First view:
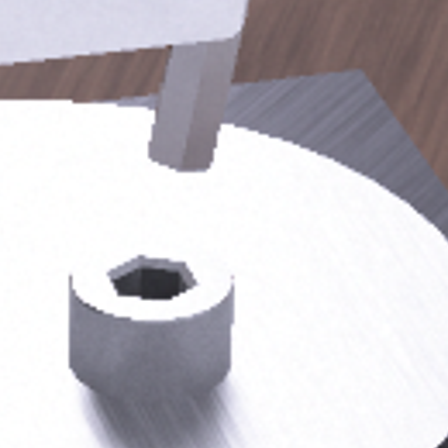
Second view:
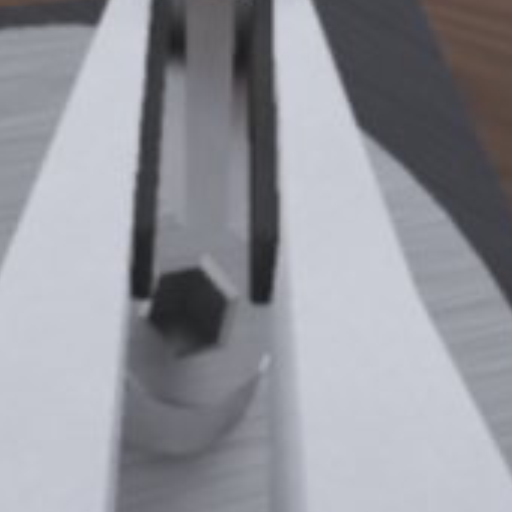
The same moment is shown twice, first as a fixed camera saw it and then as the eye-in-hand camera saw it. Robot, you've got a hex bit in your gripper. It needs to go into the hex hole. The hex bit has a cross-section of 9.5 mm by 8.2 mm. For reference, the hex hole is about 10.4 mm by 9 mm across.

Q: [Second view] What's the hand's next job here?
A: Swing the hex bit's tail end 11 degrees right and 8 degrees toward the camera, pivoting on its tip. Roll it 16 degrees counterclockwise, as seen from its tail end. Move the hex bit 1.6 mm right and 2.8 mm toward the camera. Then push it straight in.
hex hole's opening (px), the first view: [151, 278]
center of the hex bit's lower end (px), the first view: [178, 161]
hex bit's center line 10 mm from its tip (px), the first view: [194, 88]
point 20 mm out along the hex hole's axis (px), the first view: [155, 143]
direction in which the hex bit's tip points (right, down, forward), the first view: [-0.15, 0.89, 0.44]
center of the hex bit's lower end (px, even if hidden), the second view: [206, 201]
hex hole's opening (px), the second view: [189, 303]
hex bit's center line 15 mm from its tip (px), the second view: [208, 103]
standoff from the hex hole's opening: 16.9 mm
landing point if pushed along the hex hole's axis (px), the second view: [184, 276]
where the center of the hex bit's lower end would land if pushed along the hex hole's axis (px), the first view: [175, 275]
